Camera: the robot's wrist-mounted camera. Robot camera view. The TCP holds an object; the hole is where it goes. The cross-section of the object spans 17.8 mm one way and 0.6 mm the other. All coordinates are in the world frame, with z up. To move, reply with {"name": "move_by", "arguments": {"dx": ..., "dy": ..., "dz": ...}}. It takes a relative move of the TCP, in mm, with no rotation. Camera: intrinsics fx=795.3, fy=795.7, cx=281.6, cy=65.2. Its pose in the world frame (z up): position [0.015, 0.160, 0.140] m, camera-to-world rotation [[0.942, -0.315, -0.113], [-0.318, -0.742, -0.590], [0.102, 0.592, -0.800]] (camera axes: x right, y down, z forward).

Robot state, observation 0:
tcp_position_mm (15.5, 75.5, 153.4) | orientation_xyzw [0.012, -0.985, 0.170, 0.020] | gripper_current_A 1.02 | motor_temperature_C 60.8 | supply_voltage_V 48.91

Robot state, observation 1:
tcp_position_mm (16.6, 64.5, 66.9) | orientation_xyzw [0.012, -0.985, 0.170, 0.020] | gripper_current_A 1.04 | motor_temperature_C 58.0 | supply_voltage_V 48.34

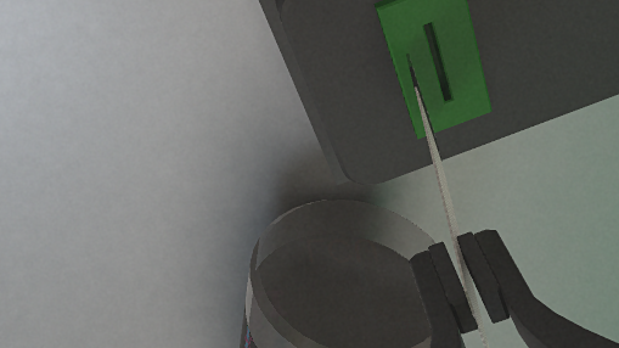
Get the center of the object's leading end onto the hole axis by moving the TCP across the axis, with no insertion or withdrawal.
{"name": "move_by", "arguments": {"dx": 4.9, "dy": 3.2, "dz": -0.4}}

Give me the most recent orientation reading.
[0.012, -0.985, 0.170, 0.020]

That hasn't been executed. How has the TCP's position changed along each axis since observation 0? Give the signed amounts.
(1.1, -11.0, -86.5)

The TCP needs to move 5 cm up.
{"name": "move_by", "arguments": {"dx": 0.0, "dy": 0.0, "dz": 50.0}}
